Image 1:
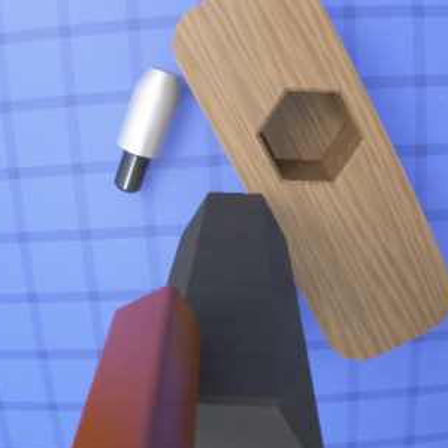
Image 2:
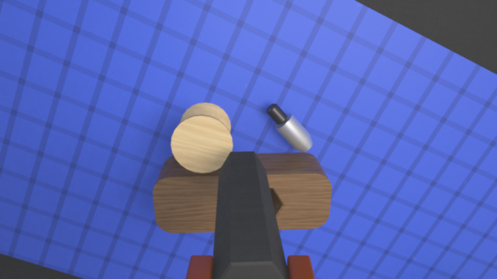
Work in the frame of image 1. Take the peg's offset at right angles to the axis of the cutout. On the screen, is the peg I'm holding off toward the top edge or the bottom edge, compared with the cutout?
bottom

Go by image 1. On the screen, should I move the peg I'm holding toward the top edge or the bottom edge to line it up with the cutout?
top

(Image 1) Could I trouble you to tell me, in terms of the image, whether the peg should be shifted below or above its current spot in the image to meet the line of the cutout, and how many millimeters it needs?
Above, 25.8 mm

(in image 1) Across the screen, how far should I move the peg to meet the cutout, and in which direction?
21.2 mm to the right

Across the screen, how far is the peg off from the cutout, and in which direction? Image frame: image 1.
21.2 mm to the left

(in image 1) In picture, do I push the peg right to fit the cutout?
Yes
